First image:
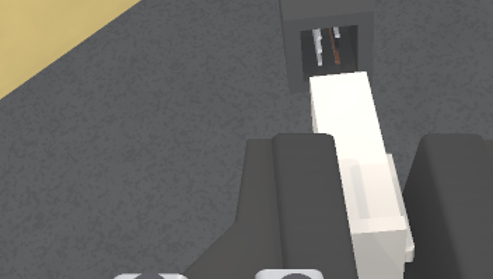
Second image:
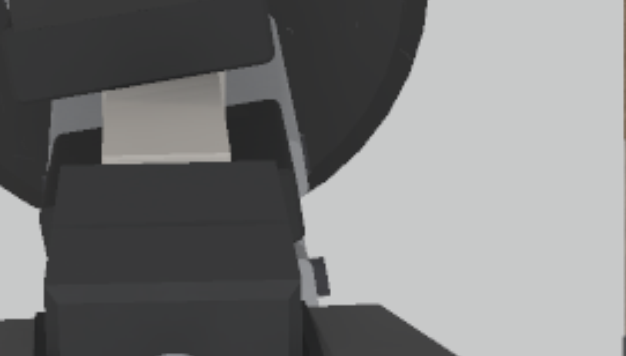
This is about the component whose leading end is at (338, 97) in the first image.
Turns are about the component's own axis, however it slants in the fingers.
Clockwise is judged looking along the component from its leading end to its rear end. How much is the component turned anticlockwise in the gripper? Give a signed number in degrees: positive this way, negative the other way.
-9
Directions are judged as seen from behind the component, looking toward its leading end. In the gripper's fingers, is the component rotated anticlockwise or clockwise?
anticlockwise
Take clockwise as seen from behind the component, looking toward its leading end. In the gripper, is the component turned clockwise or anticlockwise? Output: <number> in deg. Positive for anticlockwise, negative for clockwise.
+9
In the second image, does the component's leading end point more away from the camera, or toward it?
toward
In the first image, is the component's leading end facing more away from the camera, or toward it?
away
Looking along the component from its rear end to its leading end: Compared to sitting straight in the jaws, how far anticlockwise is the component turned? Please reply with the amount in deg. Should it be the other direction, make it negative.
+9
